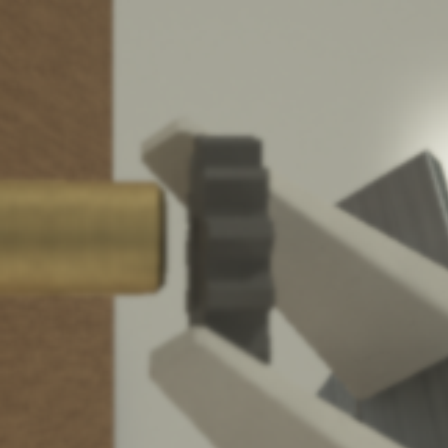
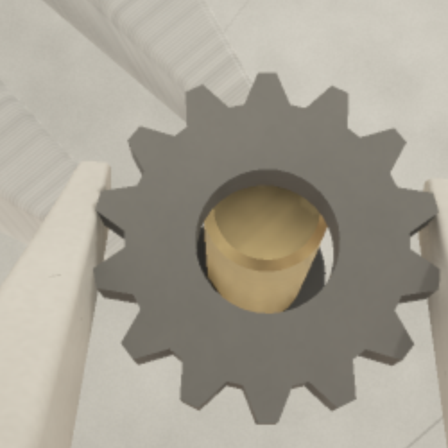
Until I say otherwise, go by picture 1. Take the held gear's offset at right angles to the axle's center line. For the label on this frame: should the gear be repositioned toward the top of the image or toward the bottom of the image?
Top

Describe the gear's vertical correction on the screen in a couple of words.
Move it up

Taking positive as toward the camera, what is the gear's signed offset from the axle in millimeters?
-4 mm
